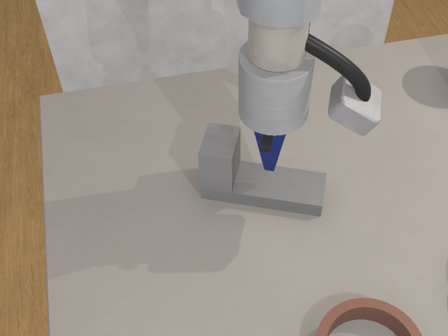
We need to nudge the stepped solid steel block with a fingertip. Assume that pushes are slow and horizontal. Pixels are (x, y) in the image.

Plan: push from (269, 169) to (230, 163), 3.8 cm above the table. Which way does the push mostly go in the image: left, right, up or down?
left

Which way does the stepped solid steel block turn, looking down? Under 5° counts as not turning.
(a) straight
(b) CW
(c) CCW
a
